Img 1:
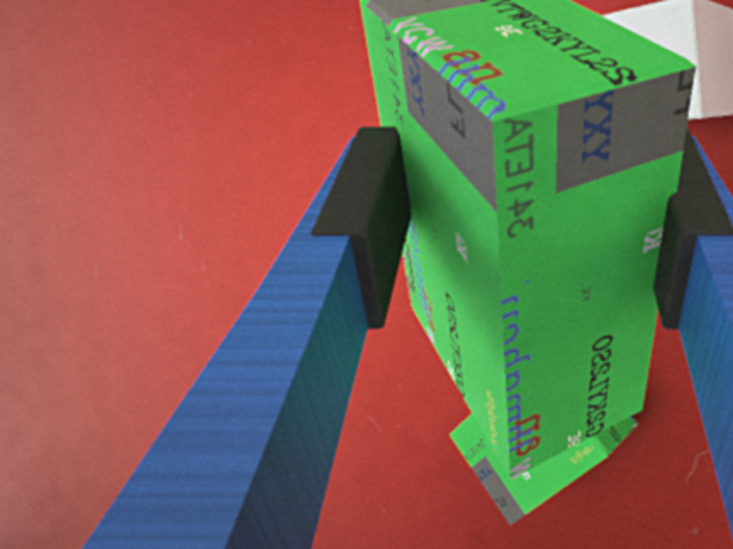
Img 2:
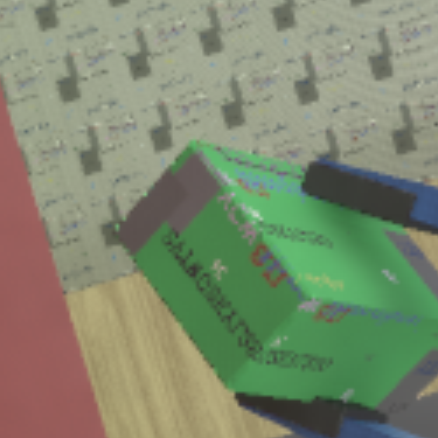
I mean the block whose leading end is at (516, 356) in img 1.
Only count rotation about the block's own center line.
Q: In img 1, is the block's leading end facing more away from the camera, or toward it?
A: Away
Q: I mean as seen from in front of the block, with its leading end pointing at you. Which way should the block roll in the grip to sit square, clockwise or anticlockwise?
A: Anticlockwise
